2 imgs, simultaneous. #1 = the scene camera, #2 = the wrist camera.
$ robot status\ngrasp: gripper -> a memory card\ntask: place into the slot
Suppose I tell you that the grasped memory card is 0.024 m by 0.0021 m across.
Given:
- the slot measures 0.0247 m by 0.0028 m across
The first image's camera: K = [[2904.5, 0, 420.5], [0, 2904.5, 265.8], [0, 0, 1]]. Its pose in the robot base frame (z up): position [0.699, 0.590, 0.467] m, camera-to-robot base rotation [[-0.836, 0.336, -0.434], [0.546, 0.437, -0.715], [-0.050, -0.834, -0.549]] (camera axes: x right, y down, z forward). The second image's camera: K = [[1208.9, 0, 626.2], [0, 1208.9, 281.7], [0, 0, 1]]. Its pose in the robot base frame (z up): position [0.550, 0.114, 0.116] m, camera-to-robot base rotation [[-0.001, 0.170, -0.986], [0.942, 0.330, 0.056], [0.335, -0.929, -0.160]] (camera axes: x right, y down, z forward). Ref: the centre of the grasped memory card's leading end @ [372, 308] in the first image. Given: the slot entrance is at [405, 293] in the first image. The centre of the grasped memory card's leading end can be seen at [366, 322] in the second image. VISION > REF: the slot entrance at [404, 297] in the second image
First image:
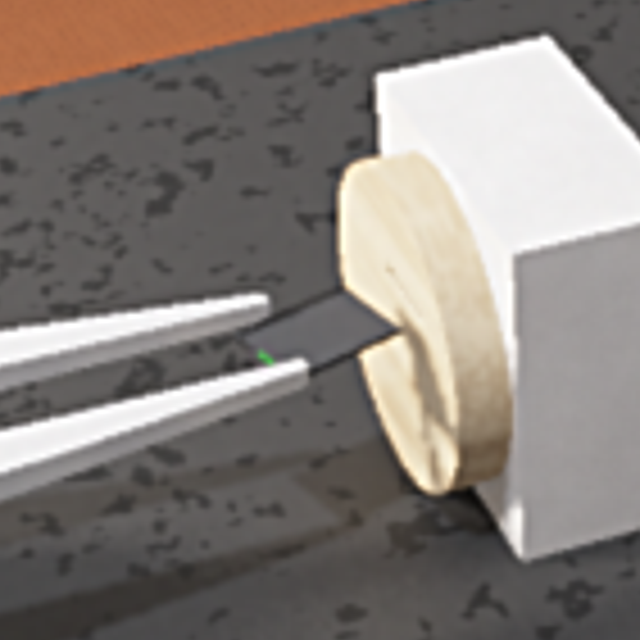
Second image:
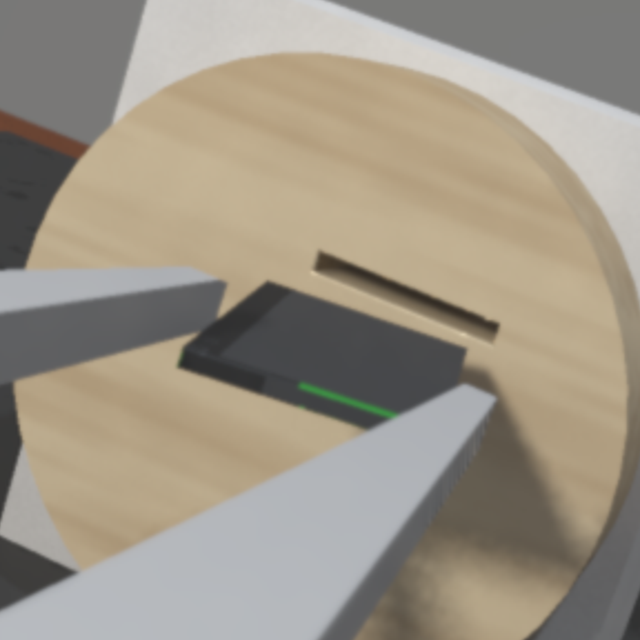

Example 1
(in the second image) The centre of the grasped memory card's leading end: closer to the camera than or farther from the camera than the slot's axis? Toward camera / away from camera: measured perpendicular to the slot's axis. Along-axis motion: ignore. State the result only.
farther
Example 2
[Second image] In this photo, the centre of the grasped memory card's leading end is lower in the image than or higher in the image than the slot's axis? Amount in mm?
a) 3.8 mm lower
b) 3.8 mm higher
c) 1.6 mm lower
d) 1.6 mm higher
c
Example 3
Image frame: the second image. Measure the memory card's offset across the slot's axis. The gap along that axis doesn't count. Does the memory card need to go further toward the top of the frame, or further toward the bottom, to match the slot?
Further toward the top
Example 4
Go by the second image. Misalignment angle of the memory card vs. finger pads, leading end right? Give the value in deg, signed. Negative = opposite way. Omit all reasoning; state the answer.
-16
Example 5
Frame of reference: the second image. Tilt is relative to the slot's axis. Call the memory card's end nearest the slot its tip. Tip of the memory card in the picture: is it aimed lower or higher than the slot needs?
higher
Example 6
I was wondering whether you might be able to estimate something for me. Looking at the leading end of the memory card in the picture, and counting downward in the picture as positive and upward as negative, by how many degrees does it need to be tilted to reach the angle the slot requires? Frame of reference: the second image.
+9°
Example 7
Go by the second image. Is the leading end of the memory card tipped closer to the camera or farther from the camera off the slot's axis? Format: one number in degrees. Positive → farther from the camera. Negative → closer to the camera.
13
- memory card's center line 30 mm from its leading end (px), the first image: [268, 355]
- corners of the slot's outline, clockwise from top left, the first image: [387, 263], [423, 315], [423, 325], [387, 272]
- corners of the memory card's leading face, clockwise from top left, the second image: [267, 279], [468, 347], [462, 364], [262, 296]
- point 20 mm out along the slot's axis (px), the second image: [330, 317]
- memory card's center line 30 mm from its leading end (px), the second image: [314, 394]
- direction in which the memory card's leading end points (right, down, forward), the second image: [-0.06, -0.19, 0.98]
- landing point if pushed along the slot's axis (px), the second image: [394, 314]
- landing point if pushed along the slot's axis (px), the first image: [404, 300]
